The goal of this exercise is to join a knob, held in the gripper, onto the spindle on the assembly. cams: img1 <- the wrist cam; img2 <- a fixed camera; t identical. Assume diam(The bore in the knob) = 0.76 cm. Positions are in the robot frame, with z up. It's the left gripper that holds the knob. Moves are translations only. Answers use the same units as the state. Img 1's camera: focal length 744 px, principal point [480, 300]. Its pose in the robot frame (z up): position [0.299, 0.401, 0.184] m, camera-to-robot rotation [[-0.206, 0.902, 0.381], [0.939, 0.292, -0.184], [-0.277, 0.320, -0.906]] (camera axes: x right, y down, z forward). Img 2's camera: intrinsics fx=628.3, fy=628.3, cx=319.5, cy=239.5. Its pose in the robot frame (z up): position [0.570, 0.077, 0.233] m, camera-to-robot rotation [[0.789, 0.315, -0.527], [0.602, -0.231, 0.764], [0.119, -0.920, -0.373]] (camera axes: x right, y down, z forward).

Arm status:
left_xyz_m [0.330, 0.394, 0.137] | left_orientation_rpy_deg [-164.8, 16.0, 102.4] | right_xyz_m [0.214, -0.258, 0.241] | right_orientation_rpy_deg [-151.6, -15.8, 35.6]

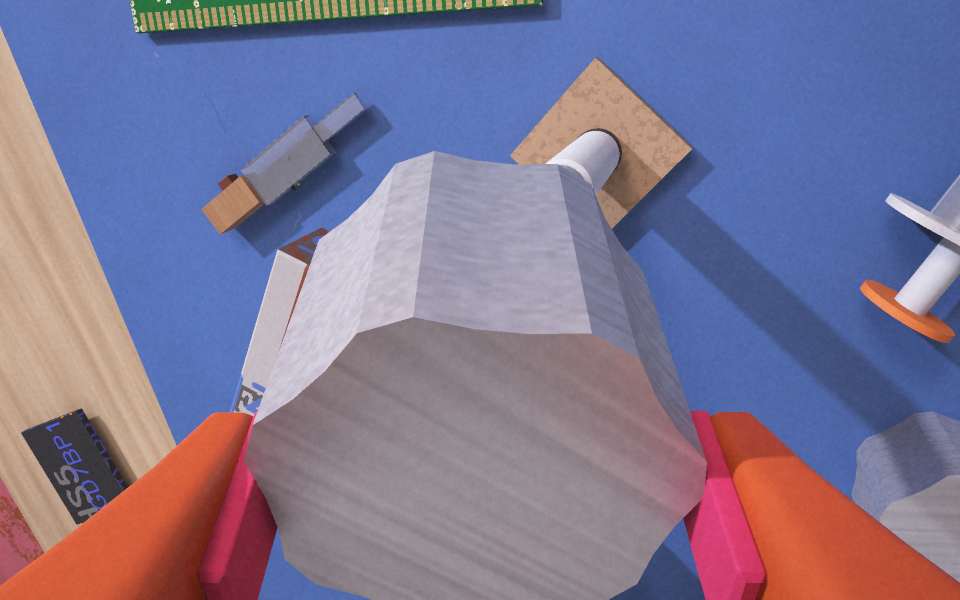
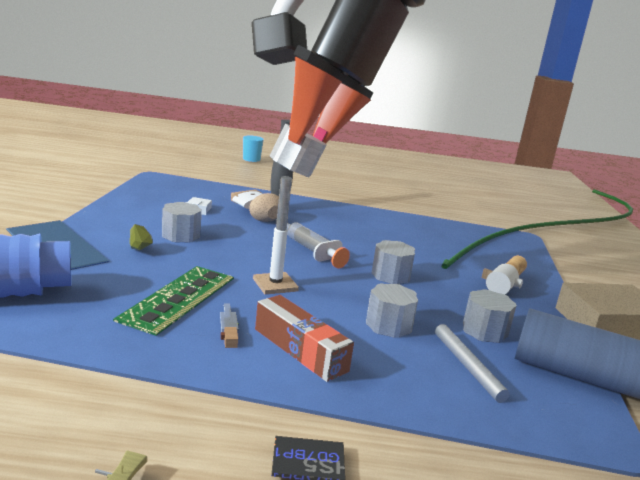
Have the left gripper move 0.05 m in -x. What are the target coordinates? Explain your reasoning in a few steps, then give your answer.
Now at [0.330, 0.394, 0.137]
Move by [-0.050, 0.000, 0.000]
x: 0.330 - 0.050 = 0.280
y: 0.394 + 0.000 = 0.394
z: 0.137 + 0.000 = 0.137
So: [0.280, 0.394, 0.137]
